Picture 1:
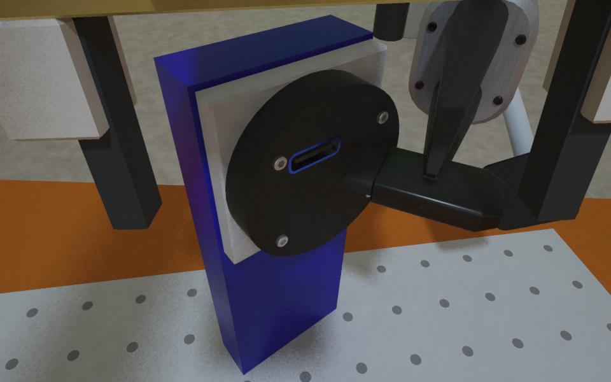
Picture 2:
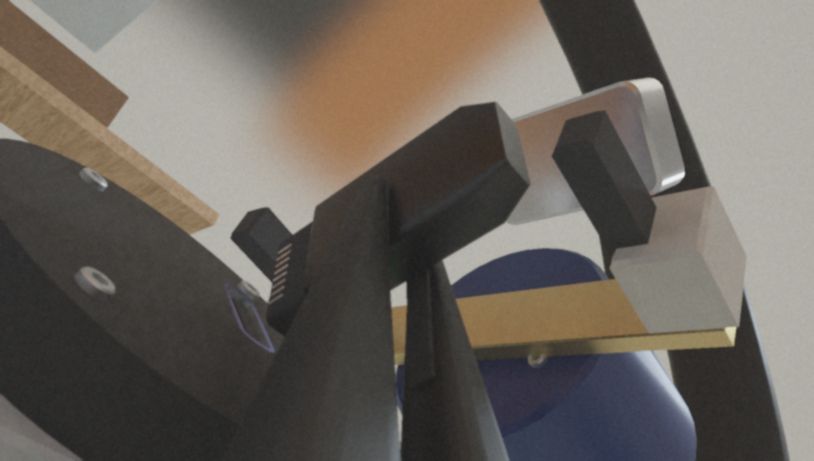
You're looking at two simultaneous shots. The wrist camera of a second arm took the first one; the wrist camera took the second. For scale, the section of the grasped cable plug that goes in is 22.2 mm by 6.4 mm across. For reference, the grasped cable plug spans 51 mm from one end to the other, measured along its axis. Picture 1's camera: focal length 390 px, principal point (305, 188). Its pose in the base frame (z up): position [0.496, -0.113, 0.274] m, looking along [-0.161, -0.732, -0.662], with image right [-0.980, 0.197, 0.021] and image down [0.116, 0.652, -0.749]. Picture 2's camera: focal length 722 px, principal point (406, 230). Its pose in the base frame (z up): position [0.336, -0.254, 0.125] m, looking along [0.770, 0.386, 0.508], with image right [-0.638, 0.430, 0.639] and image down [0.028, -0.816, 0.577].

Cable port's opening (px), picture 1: (315, 154)
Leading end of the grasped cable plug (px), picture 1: (352, 165)
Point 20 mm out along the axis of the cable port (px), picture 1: (352, 182)
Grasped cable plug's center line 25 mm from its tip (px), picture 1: (420, 183)
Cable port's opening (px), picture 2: (247, 316)
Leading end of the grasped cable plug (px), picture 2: (284, 288)
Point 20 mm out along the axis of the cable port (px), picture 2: (314, 241)
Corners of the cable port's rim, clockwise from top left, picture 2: (225, 284), (249, 301), (272, 351), (245, 333)
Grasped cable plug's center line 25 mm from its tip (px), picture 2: (386, 222)
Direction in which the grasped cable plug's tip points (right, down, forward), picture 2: [-0.78, 0.49, 0.40]
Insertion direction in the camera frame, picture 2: [-0.67, 0.74, 0.00]
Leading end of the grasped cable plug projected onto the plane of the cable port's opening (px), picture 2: (246, 330)
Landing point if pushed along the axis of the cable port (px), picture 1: (333, 151)

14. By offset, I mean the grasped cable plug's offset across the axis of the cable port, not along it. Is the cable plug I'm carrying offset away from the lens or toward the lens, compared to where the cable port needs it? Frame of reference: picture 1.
It's offset away from the lens.

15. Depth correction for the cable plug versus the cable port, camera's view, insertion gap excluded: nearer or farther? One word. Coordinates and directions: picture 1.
nearer

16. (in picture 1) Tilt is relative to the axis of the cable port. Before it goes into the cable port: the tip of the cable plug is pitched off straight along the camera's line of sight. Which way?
Toward the lens

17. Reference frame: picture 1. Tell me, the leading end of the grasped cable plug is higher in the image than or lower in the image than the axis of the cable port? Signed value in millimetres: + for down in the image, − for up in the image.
-4.9

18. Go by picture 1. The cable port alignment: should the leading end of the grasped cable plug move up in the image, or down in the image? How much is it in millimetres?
Down, 4.9 mm

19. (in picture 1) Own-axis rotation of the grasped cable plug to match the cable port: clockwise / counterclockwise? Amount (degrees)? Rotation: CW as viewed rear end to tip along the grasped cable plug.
0 degrees

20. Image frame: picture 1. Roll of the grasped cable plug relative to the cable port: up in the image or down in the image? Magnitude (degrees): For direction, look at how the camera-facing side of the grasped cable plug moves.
0 degrees

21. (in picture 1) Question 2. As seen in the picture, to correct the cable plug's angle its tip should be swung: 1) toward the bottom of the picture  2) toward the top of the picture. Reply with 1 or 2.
2

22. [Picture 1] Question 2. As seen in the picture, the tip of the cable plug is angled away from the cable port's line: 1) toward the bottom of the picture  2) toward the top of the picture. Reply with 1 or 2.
1

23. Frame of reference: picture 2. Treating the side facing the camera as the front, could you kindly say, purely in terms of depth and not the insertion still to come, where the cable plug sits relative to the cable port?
In front of it

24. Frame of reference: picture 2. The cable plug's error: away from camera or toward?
Toward the camera.
